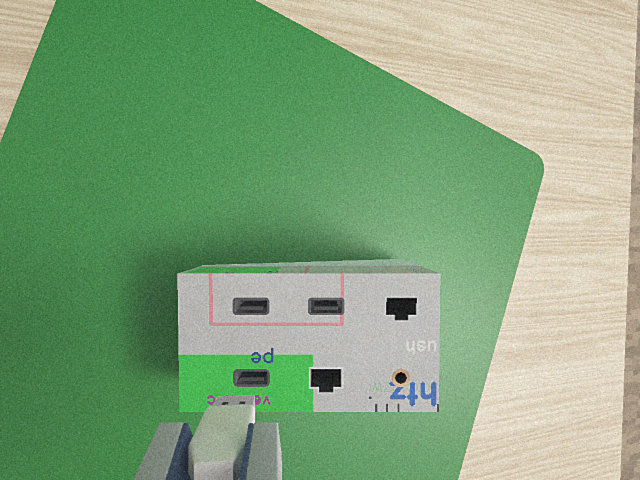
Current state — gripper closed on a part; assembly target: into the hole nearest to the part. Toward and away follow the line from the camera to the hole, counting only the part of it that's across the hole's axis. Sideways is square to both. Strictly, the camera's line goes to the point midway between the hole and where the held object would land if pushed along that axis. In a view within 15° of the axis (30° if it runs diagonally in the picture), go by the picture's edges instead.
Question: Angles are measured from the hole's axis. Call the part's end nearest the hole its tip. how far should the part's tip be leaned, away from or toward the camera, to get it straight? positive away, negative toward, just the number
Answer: -4°
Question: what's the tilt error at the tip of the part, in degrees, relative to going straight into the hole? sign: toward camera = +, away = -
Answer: -4°
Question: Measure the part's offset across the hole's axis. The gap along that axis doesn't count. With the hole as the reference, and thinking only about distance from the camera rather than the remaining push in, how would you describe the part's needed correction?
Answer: Further from the camera
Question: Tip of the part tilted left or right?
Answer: Left
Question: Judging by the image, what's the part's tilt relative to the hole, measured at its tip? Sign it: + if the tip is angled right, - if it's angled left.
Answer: -4°
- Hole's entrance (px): [251, 377]
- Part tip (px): [236, 402]
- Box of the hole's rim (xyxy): [235, 371, 267, 384]
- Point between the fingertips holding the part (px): [223, 439]
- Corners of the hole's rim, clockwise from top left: [235, 371], [267, 371], [267, 384], [235, 384]
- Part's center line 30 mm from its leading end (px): [219, 456]
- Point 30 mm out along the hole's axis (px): [233, 416]
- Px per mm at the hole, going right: 2.5
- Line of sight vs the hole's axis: 24°
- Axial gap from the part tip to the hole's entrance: 26.8 mm
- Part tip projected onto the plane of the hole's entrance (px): [251, 370]
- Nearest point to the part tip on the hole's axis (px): [236, 411]
